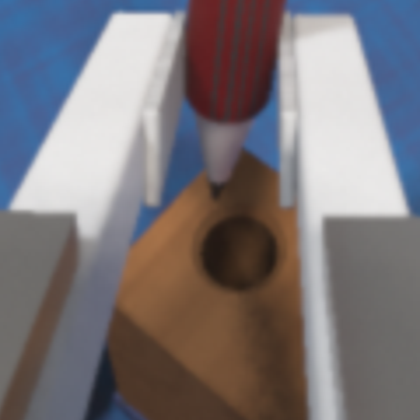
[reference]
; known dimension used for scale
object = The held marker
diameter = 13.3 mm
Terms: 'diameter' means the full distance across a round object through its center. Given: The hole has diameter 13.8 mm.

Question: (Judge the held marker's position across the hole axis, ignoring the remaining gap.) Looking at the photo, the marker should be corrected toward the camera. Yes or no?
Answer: Yes

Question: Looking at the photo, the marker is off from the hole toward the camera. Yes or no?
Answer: No

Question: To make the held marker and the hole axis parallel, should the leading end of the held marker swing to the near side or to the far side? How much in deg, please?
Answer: 1 deg to the far side

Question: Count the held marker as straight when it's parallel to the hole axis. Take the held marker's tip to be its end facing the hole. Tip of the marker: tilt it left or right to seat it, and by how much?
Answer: Right by 5°

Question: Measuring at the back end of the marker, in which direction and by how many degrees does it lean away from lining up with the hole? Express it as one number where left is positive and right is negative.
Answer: -5°

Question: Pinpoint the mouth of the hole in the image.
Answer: (239,247)

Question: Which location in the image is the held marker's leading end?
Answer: (215,197)

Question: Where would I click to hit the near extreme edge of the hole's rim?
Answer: (241,285)

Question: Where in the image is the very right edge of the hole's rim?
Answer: (278,245)

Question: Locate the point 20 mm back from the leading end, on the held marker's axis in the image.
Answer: (222,127)

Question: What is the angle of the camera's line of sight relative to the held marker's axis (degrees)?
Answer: 31

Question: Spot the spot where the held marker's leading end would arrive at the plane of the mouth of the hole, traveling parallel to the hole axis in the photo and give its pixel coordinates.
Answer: (217,235)
